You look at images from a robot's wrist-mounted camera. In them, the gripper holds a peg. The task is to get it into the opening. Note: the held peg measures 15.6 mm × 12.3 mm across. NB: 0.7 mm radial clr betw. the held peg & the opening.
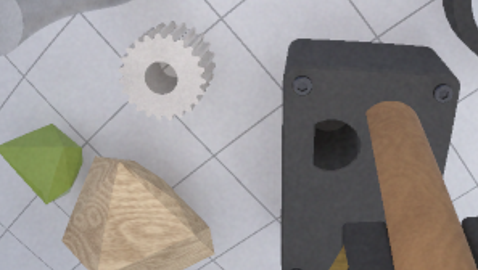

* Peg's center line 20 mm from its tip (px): [400, 170]
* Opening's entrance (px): [331, 146]
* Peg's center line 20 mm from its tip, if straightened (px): [402, 169]
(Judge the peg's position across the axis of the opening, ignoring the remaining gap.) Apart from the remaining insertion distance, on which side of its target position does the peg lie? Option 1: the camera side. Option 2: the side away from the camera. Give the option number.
1
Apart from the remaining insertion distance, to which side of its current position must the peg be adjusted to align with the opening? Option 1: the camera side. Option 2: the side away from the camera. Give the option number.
2
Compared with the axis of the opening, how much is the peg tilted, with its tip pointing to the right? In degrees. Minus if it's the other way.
1.3
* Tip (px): [389, 129]
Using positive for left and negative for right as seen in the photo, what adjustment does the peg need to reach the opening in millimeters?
+16 mm
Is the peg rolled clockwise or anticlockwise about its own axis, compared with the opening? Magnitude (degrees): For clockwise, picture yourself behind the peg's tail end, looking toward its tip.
Anticlockwise, 21.3°
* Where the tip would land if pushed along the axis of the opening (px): [380, 102]
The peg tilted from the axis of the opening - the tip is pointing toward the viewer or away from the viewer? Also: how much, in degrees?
Toward, 0.7°
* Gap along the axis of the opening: 18 mm
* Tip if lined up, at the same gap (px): [333, 177]
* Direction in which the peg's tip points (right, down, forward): [-0.01, -0.54, 0.84]
